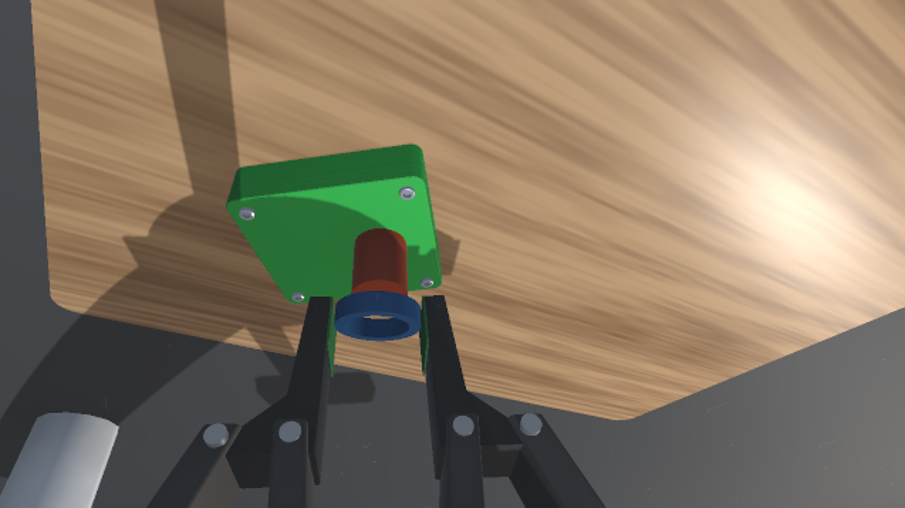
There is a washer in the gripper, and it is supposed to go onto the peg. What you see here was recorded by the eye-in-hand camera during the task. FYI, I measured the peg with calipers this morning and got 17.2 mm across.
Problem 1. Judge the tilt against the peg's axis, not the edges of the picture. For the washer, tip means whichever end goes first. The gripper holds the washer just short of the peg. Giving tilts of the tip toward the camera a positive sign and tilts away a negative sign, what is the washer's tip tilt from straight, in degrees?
+10°
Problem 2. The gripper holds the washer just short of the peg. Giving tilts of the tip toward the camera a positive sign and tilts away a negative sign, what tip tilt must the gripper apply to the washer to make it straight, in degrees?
-10°
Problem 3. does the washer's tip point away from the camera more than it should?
no
